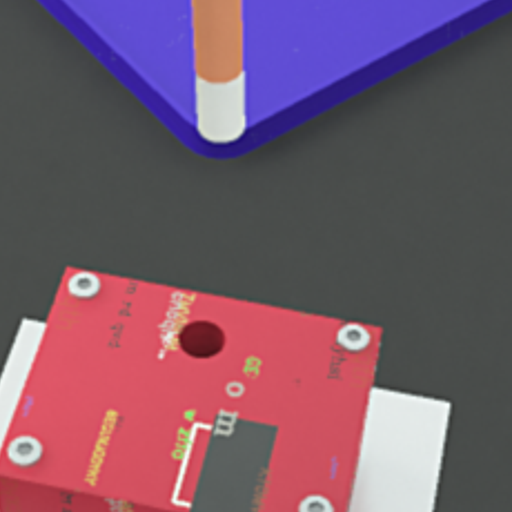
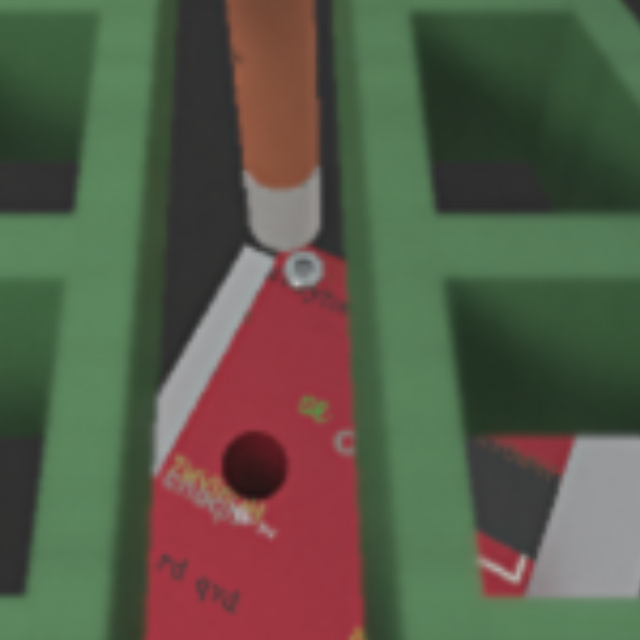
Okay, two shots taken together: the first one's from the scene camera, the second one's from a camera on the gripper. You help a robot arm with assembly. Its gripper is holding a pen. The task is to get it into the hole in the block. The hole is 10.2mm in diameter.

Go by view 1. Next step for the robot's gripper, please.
Swing the pen's top 3° to the right, pivoting on its lower end. Shift the pen 2.3 mm to the left and 3.1 mm away from the viewer. Then slide it straight in.
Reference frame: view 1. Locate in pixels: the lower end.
(221, 129)
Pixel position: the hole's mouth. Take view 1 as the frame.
(201, 339)
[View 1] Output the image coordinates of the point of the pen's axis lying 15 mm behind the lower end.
(219, 66)
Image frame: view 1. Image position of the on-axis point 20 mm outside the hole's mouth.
(203, 279)
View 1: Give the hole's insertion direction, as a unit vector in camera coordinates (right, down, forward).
[-0.04, 0.64, 0.77]
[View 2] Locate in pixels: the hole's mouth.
(254, 465)
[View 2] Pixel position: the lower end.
(285, 222)
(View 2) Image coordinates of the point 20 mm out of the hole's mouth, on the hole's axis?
(254, 407)
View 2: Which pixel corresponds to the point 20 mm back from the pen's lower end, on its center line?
(279, 130)
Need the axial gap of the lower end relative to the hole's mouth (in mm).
66.8
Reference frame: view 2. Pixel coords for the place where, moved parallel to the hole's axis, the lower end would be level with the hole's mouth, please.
(278, 456)
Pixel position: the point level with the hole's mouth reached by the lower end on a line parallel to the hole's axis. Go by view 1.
(212, 351)
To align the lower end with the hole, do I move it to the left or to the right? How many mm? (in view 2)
3.6 mm left
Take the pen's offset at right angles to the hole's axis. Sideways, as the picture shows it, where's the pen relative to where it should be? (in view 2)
Too far right
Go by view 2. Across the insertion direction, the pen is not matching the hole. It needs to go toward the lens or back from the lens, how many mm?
Toward the lens, 1.4 mm.
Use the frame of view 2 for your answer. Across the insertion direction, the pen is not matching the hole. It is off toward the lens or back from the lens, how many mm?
Back from the lens, 1.4 mm.
